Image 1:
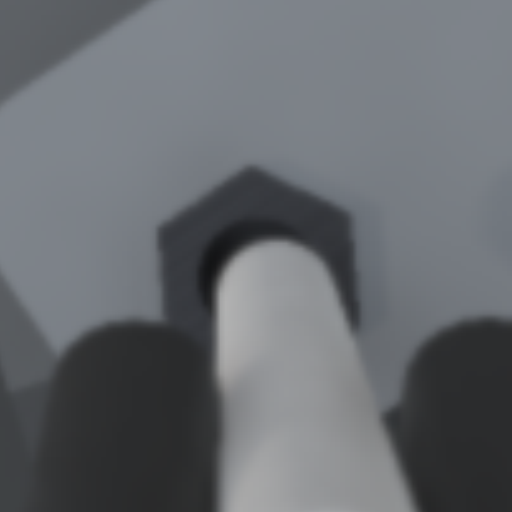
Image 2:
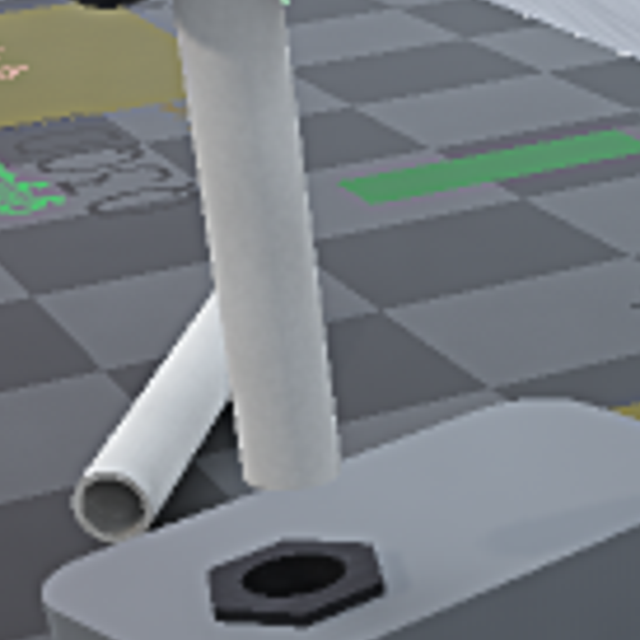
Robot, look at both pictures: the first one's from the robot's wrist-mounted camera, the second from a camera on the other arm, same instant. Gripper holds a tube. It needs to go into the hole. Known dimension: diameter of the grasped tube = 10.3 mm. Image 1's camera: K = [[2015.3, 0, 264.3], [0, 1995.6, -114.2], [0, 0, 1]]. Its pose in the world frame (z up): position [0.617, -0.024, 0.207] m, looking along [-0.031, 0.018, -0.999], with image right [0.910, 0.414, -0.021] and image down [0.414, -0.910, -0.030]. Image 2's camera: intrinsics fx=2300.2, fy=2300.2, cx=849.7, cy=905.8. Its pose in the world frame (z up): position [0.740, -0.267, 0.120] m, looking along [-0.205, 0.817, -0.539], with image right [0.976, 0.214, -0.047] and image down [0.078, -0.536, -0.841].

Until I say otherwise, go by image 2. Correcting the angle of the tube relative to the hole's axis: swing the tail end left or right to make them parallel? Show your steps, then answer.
Leading end at (292, 472)
30 mm back along its center line: (253, 188)
If it were straight, that would be at (239, 189)
The difference has a component of 14.0 px right
At about 10.22 px/mm, that's 14.0 / 10.22 = 1.4 mm
Its tail end leans asin(1.4 / 30) = 3° that way, so its leading end points left
Answer: left

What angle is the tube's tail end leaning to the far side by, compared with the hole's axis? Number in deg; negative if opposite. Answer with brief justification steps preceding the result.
Leading end at (292, 472)
30 mm back along its center line: (253, 188)
If it were straight, that would be at (239, 189)
The difference has a component of 0.0 px to the far side
At about 2.6 px/mm, that's 0.0 / 2.6 = 0.0 mm
Its tail end leans asin(0.0 / 30) = 0° that way
Answer: 0
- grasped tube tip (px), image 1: (276, 298)
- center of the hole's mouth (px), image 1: (258, 278)
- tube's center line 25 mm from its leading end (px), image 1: (286, 355)
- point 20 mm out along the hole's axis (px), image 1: (252, 317)
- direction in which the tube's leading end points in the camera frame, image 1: [-0.02, 0.03, 1.00]
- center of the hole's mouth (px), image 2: (294, 575)
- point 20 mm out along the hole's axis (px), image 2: (260, 399)
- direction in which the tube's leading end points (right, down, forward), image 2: [0.00, 0.85, 0.53]
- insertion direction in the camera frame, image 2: [0.05, 0.84, 0.54]
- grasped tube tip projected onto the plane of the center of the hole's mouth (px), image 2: (311, 572)
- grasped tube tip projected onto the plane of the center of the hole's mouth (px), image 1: (278, 277)

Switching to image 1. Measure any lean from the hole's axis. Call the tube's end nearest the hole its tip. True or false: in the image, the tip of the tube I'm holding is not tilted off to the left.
False

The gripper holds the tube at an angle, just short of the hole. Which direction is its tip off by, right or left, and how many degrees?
Left, 3 degrees
